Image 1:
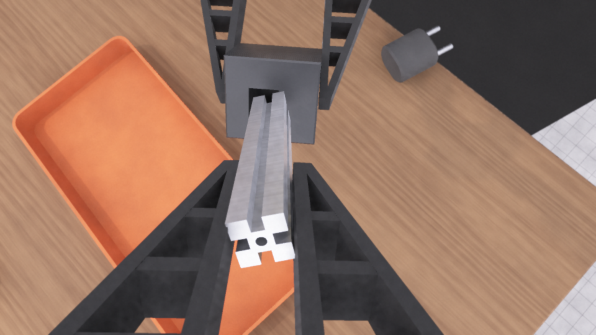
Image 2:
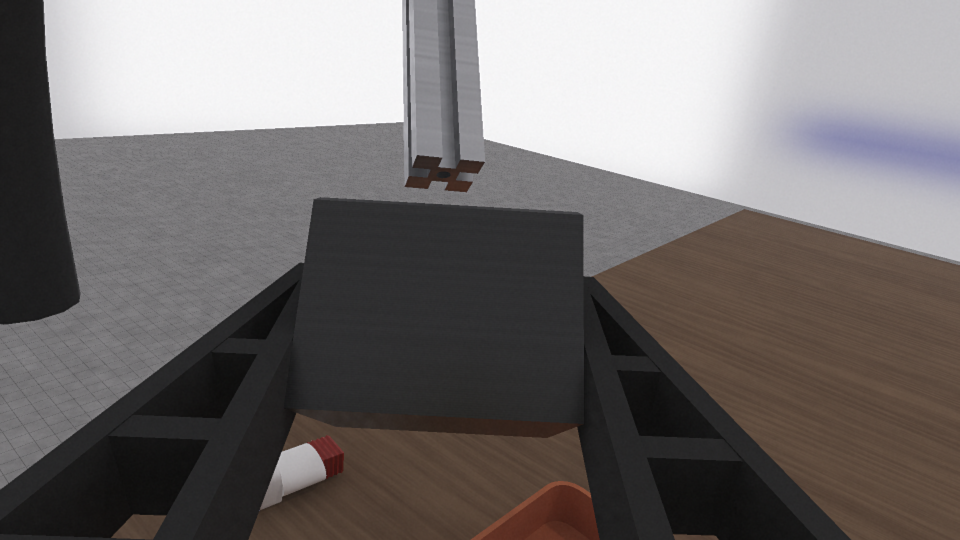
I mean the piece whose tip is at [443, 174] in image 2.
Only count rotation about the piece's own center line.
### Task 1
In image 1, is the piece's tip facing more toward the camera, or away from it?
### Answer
Away
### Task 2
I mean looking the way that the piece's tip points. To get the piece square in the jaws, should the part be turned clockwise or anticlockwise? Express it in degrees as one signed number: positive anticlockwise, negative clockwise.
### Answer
-15
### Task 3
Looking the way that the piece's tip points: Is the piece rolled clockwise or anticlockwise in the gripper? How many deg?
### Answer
Anticlockwise, 15 degrees
